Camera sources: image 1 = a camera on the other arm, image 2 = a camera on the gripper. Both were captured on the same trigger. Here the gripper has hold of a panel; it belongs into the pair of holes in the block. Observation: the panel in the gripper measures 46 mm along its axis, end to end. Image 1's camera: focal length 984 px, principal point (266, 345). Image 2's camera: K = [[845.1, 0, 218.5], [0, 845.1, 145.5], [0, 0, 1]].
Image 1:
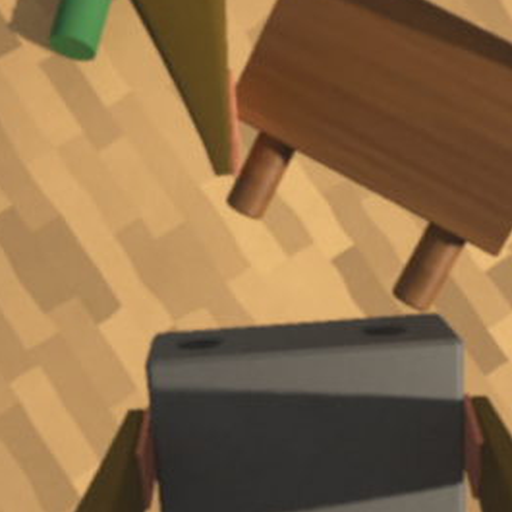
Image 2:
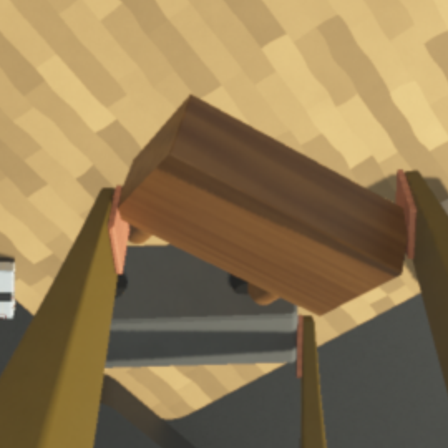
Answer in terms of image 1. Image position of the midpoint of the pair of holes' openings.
(292, 335)
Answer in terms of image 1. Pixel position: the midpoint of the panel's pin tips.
(324, 256)
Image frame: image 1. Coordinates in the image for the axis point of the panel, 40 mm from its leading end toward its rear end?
(432, 50)
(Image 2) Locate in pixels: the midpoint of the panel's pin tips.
(198, 261)
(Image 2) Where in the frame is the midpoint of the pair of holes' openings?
(177, 280)
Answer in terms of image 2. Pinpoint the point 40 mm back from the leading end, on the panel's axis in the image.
(283, 196)
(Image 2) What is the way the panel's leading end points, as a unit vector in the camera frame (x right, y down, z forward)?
[-0.45, 0.43, 0.78]
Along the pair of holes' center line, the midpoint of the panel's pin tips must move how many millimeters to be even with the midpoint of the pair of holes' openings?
15 mm
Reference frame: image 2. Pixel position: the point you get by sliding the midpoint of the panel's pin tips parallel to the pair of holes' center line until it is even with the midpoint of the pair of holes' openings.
(203, 283)
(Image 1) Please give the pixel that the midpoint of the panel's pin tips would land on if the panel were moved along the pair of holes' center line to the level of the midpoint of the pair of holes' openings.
(328, 334)
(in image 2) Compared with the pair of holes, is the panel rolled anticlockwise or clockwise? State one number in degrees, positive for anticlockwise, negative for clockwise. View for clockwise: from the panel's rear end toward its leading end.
-16
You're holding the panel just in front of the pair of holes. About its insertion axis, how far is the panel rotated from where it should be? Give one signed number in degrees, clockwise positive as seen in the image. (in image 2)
+16°
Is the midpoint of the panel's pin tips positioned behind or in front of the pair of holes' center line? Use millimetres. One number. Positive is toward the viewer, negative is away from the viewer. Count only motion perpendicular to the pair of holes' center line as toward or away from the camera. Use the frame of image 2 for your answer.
3
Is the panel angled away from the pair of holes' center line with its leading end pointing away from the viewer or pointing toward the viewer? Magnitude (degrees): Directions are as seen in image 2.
away, 10°
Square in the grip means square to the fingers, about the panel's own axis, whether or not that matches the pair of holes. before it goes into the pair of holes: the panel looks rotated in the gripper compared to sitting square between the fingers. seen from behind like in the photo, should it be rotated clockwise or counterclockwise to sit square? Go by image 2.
counterclockwise
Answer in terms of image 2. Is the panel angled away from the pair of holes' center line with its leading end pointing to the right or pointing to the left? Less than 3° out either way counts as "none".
left
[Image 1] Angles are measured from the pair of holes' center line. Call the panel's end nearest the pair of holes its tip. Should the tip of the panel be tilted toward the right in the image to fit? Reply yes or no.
yes
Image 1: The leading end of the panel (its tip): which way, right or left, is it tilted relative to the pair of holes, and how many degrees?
Left, 30°
